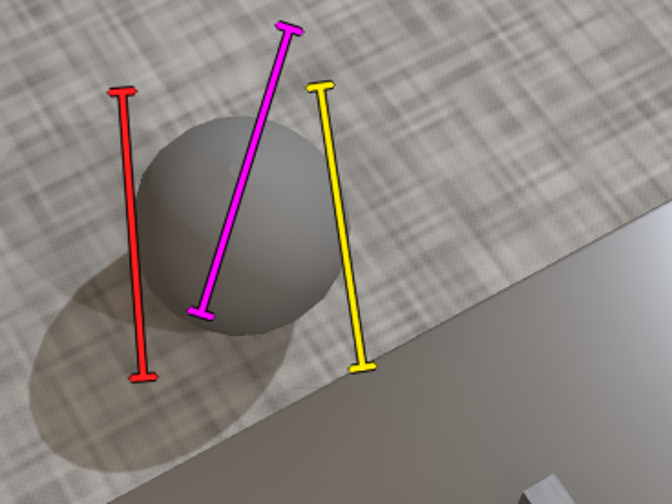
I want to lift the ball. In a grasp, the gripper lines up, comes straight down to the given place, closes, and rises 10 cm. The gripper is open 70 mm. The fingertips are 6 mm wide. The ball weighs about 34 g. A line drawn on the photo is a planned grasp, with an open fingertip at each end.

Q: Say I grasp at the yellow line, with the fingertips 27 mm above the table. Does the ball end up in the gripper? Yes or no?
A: No
